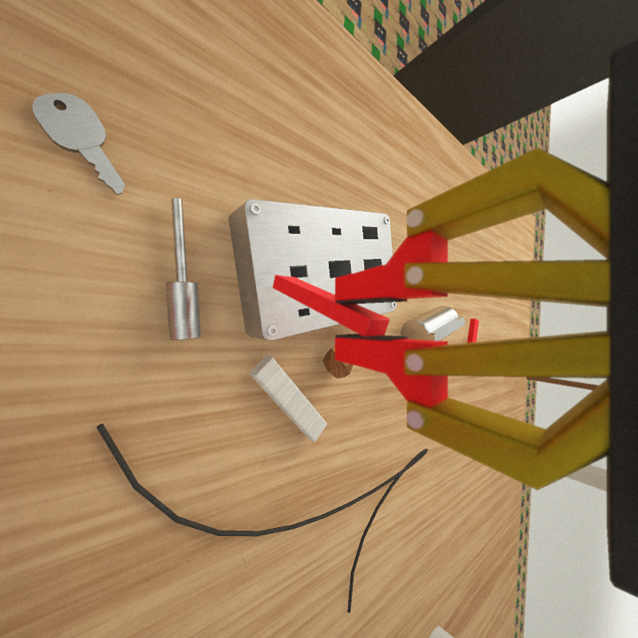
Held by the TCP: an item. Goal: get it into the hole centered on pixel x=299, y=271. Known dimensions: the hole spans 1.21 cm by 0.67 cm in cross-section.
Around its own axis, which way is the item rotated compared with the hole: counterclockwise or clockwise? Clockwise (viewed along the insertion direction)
clockwise
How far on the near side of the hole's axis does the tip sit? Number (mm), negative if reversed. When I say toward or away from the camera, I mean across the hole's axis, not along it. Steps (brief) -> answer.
Tip at (283,282), hole at (299,271)
Gap along the axis ≈ 25.0 mm
Pushed straight in, it lands at (260,285)
Its miss has a component of 40.9 px to the near side
Scale that way ≈ 1.5 px/mm
Offset = 40.9 / 1.5 = 27.3 mm
Answer: 27.3
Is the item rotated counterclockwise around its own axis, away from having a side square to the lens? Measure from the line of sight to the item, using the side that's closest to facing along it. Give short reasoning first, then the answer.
Across its tip, its midline runs from (282,288) to (285,275)
Square to the camera, that would run from (280,288) to (286,276)
So it's rolled about 15° counterclockwise
Answer: yes
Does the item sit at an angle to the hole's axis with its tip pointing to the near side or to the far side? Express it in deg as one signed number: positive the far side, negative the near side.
-1
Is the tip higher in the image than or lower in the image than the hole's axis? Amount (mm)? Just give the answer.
lower, 4.0 mm
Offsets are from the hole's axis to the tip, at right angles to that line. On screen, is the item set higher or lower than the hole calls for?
lower
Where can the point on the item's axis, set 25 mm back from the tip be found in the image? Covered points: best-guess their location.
(317,298)
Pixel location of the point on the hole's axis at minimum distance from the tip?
(325,266)
